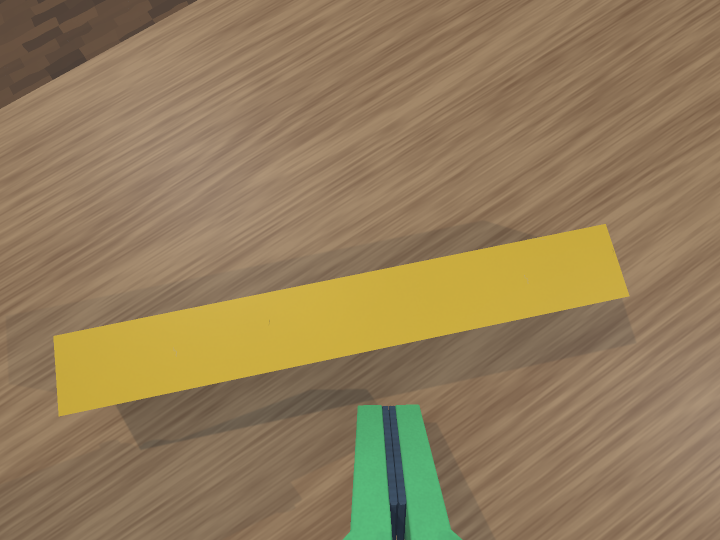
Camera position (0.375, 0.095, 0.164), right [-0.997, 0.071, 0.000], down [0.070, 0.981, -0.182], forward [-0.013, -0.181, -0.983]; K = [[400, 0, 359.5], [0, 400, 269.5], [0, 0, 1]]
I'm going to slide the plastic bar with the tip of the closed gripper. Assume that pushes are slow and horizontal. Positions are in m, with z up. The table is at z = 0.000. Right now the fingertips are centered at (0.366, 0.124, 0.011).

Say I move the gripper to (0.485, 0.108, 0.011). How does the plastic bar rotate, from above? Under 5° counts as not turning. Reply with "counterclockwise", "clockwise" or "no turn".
no turn

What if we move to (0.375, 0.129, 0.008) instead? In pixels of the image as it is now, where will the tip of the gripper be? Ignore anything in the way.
(365, 436)

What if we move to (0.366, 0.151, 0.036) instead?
(402, 536)

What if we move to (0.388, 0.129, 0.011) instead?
(330, 441)

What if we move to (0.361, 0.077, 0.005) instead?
(391, 294)

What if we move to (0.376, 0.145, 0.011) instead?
(366, 487)
